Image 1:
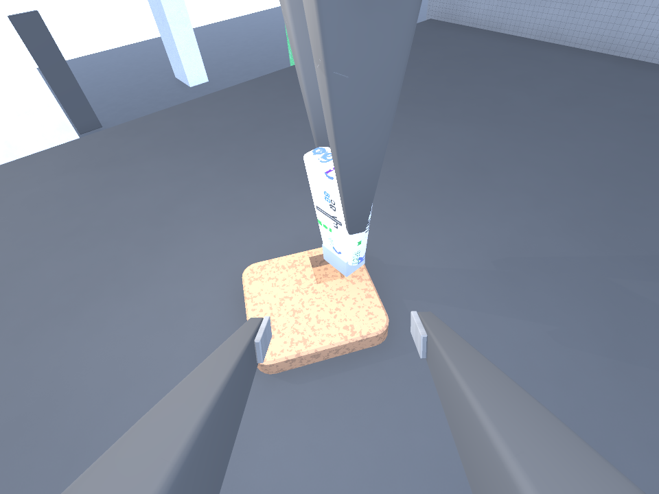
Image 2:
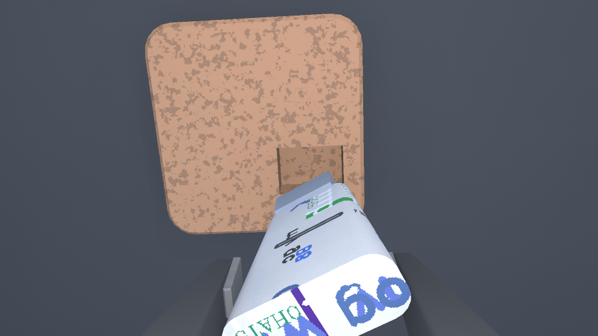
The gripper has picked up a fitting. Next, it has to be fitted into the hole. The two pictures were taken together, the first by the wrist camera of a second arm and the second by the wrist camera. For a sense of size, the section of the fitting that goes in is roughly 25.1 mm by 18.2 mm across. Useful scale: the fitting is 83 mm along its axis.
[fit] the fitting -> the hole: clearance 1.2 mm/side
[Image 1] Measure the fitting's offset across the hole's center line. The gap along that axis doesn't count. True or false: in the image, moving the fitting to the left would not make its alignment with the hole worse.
True
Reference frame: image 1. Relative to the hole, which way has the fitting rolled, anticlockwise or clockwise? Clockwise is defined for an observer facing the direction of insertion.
Anticlockwise
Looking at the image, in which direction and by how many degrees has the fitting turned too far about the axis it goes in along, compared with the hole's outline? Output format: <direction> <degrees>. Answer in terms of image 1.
counterclockwise 27
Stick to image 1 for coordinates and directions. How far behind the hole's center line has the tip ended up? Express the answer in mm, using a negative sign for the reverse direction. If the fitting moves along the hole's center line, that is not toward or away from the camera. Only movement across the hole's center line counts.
+3.2
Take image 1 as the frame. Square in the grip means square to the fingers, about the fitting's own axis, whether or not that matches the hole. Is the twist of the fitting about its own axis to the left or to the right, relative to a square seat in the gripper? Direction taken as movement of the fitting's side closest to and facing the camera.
Right
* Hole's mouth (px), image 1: (326, 266)
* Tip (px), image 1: (344, 262)
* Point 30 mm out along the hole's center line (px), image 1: (323, 237)
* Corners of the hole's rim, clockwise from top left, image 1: (308, 257), (334, 251), (344, 277), (317, 284)
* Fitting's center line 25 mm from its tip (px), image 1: (342, 238)
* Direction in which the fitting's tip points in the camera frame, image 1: [0.07, 0.70, 0.71]
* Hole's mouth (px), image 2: (310, 170)
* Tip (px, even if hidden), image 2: (312, 201)
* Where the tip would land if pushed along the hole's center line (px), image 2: (312, 201)
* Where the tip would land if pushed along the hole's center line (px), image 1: (344, 262)
